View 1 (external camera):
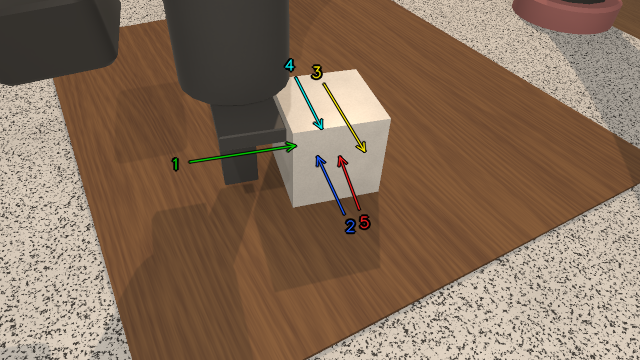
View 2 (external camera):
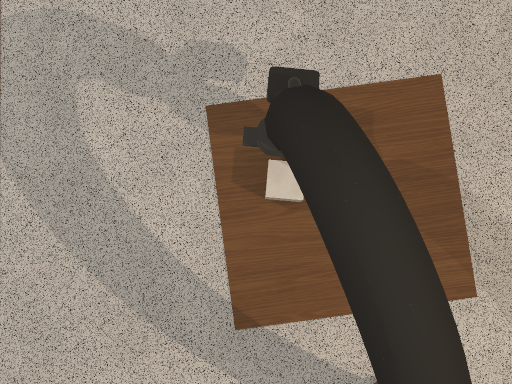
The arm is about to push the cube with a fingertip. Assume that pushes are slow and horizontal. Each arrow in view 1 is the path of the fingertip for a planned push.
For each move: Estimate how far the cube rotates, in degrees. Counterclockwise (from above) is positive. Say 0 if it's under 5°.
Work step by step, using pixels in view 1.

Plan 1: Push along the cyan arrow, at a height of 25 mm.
Center of mass: (325, 136)
Path: (295, 77) to (321, 128)
The line of the push goes through the center of mass.
That leaves almost no lever to turn it.
Answer: 0
